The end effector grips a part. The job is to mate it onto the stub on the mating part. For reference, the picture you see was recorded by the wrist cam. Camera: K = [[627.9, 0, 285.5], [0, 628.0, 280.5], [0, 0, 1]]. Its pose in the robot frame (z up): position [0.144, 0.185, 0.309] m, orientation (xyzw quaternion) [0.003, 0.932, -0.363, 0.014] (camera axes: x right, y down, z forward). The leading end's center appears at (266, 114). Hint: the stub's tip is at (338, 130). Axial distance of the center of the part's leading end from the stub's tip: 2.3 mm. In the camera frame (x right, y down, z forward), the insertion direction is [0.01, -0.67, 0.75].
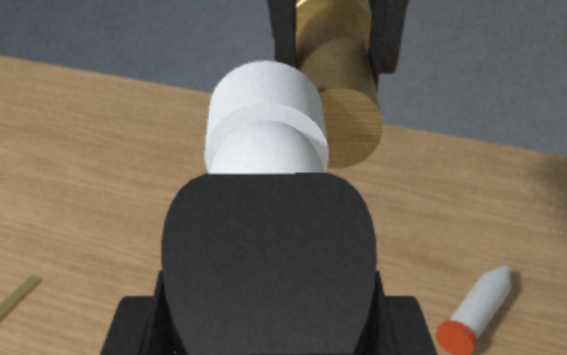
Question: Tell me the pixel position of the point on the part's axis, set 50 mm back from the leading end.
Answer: (268, 270)
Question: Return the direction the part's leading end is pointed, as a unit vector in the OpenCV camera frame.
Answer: [-0.03, -0.71, 0.71]
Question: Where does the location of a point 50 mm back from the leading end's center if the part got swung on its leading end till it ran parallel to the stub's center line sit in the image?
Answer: (256, 257)
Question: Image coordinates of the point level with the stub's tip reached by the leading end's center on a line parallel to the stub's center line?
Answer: (266, 109)
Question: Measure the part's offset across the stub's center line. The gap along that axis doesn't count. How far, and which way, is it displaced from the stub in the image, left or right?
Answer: 16.3 mm left
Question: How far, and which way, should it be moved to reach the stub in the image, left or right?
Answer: 16.3 mm right
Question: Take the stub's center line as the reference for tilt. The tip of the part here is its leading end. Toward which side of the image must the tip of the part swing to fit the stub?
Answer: Right
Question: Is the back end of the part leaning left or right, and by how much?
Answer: Right, 2°
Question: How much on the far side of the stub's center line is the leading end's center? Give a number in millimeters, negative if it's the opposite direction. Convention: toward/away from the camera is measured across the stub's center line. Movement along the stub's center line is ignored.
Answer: -5.8
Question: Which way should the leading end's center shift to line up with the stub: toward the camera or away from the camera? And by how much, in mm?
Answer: Away, 5.8 mm
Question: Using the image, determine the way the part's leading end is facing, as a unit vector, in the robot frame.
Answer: [0.04, -1.00, -0.04]
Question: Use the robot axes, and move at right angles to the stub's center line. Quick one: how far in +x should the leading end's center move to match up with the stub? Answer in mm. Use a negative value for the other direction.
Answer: -16.3
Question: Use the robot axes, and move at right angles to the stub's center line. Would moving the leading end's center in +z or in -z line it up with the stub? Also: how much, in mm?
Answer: -z, 5.5 mm
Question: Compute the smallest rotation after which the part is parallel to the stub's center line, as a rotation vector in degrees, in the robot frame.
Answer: [3, 0, -2]
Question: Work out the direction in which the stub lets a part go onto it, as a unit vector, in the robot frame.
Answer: [0.00, -1.00, -0.10]
